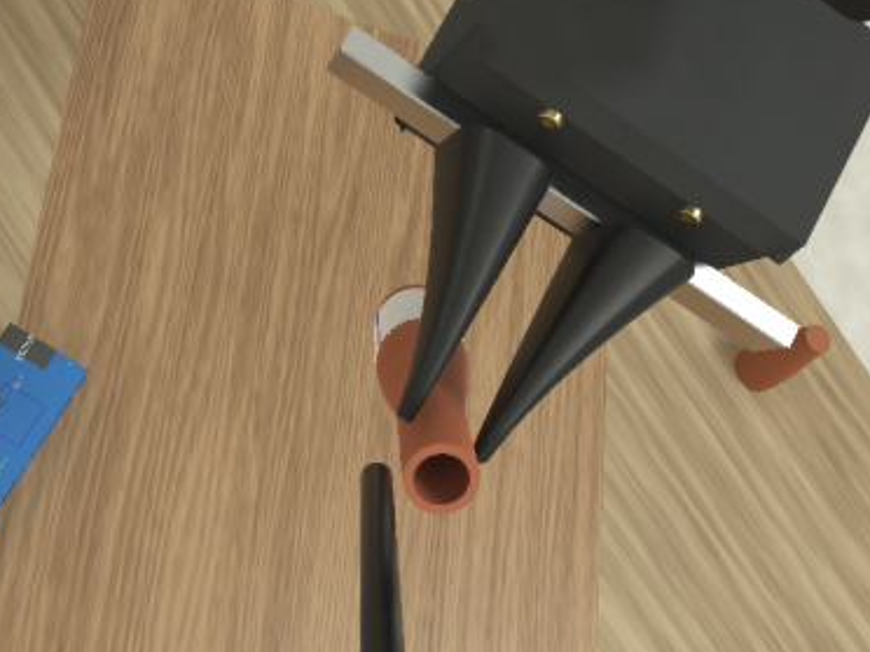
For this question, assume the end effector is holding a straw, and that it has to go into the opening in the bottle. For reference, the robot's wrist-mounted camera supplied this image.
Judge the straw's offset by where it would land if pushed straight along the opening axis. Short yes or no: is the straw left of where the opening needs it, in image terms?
Yes
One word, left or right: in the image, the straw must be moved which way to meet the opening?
right
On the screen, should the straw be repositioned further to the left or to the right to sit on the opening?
It should be repositioned further to the right.
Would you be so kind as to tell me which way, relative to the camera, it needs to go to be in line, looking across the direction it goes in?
Away from the camera
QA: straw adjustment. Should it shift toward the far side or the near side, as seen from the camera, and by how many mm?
Far side, 3 mm
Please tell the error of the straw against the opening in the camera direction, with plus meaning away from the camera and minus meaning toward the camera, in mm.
-3 mm
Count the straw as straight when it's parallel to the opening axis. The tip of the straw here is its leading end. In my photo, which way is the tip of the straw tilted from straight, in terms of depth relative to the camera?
Away from the camera
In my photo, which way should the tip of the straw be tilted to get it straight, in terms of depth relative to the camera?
Toward the camera
